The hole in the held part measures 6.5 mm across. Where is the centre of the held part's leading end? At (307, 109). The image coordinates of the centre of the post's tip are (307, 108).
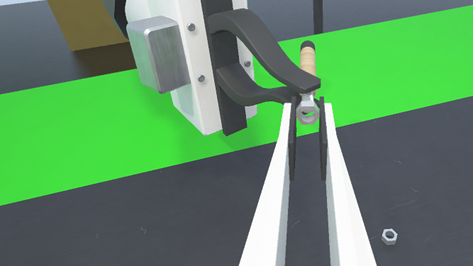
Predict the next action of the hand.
It's lined up and straight, so guide it straight on.
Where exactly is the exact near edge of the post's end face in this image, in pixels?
(307, 102)
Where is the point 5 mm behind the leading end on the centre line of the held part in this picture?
(307, 115)
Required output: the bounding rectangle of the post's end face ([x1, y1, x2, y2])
[301, 102, 313, 113]
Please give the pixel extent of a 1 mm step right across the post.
2.2
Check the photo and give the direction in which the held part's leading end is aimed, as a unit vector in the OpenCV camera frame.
[0.00, -0.54, 0.84]
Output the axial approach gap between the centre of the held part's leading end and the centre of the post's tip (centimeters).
0.15 cm
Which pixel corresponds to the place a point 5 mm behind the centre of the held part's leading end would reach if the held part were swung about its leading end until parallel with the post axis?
(307, 115)
